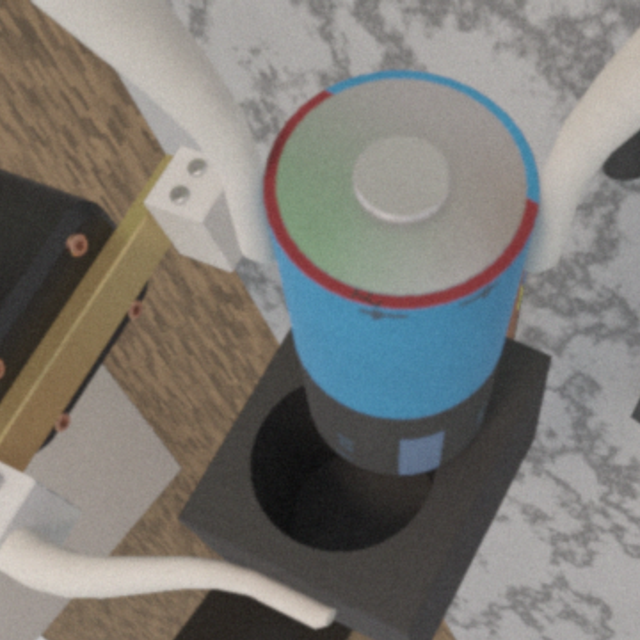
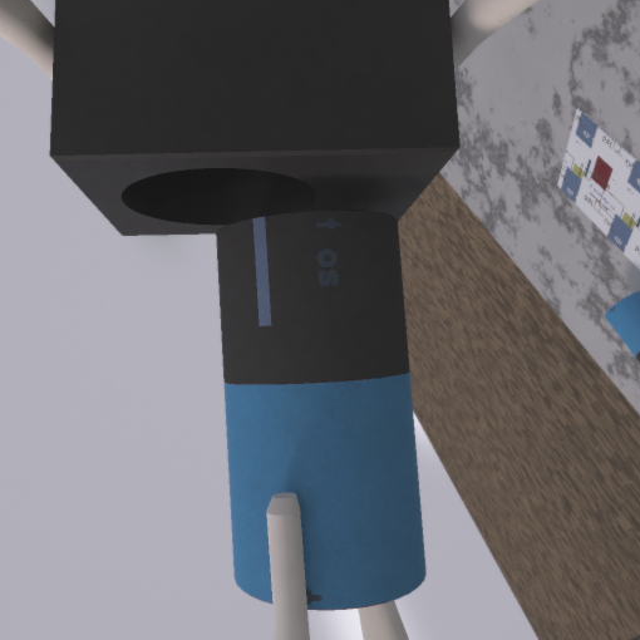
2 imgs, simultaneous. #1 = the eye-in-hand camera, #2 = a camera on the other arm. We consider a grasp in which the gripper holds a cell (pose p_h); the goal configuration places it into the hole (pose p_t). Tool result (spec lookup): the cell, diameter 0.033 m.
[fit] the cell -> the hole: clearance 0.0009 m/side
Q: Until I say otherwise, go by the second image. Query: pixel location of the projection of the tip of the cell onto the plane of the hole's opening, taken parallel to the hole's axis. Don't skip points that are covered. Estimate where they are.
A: x=305, y=204

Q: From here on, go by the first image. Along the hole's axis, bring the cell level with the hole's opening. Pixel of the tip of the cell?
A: x=399, y=399

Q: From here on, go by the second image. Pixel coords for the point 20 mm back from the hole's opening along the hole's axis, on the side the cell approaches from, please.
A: x=221, y=311

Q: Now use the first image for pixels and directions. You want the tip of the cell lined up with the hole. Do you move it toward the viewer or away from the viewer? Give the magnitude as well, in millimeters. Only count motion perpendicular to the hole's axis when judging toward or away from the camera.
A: 8.8 mm toward

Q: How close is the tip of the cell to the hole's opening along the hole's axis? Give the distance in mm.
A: 4.2 mm

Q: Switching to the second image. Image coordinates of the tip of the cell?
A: x=305, y=227

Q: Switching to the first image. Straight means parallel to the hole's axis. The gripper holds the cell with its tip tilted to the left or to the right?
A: The tip is tilted to the left.

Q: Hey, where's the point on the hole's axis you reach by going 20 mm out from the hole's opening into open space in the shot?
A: x=326, y=420

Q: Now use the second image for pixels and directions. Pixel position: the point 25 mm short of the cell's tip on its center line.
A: x=314, y=364

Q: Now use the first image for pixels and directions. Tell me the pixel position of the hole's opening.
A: x=342, y=460

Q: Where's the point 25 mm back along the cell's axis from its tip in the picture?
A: x=399, y=325

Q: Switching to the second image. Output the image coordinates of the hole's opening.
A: x=220, y=200

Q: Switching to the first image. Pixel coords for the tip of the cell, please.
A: x=398, y=390

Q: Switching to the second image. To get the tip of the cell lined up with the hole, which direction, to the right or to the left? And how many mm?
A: 15.4 mm left
